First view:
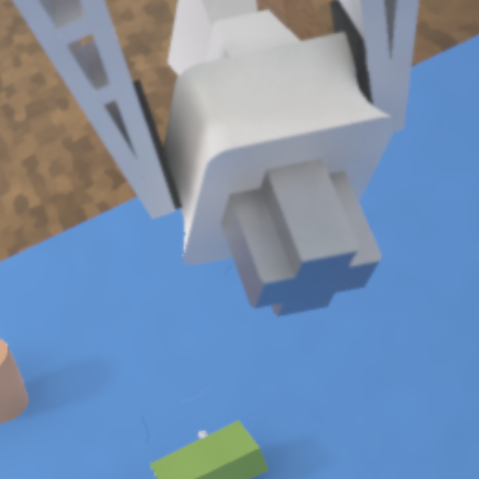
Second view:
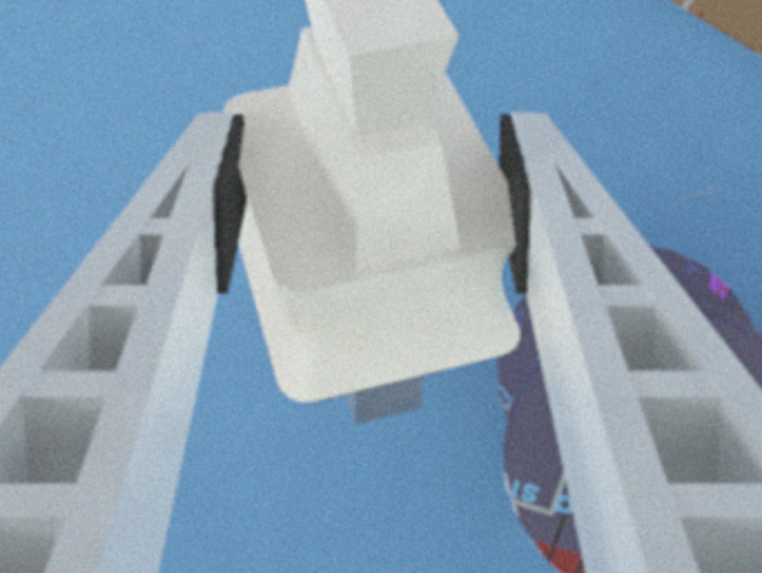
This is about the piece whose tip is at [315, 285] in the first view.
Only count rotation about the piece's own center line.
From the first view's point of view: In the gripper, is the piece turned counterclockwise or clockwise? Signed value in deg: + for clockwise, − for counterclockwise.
+16
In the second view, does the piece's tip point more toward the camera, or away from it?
away
